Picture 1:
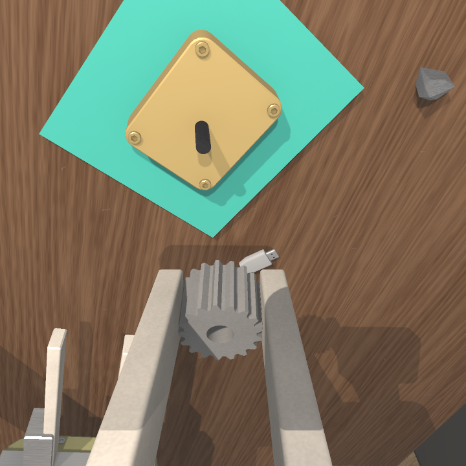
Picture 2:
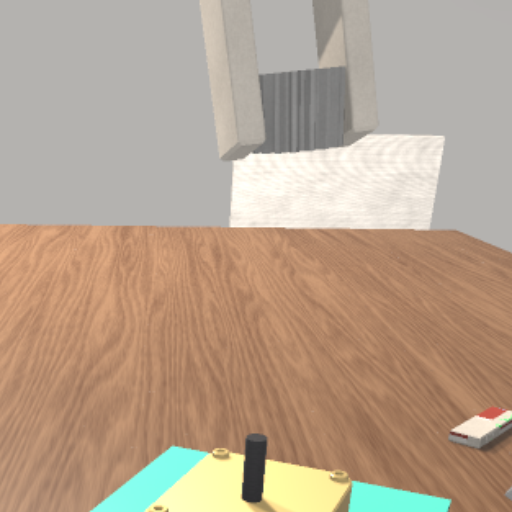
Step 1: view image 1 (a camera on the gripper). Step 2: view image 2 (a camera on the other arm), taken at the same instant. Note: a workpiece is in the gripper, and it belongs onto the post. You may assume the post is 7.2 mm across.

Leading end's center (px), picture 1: (221,288)
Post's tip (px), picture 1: (203,147)
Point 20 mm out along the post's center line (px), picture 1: (205,168)
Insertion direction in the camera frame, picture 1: [-0.10, -0.61, 0.78]
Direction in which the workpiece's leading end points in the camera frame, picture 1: [0.00, -0.61, 0.79]
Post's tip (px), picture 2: (256,437)
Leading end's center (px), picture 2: (296,148)
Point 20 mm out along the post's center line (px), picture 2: (261,378)
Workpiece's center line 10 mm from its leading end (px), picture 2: (296,106)
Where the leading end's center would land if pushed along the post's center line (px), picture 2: (269,444)
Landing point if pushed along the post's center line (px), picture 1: (208,159)
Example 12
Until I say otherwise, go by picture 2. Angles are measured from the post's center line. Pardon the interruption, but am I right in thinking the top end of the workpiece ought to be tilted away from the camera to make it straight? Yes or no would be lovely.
Yes
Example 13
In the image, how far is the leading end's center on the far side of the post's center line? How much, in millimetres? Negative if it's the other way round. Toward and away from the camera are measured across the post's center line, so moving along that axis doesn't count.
-5.2
